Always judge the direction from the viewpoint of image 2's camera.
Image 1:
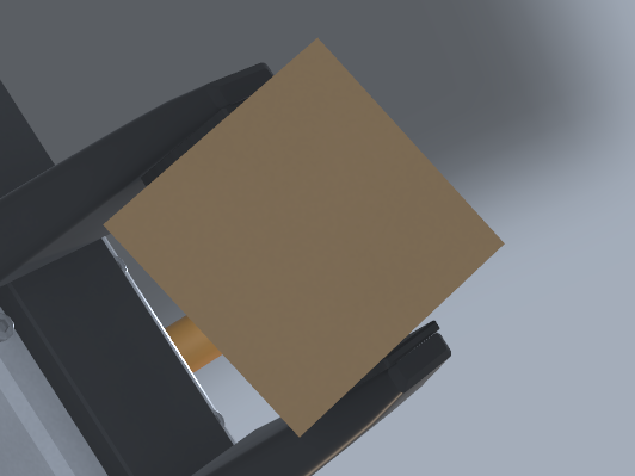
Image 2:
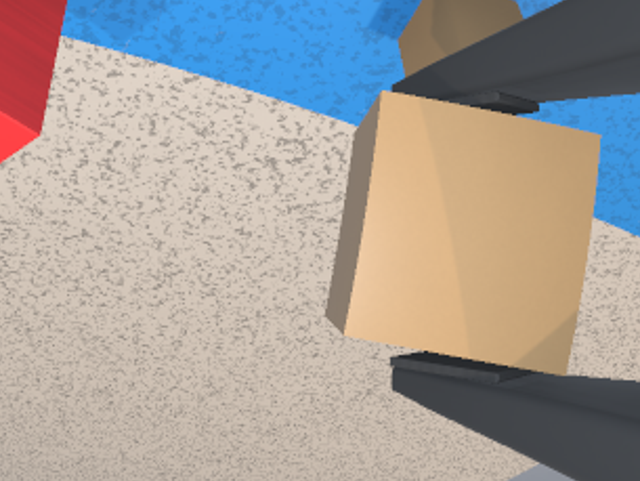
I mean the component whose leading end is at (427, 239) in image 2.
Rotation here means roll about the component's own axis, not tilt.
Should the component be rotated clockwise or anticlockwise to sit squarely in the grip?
Anticlockwise
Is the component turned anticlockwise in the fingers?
No
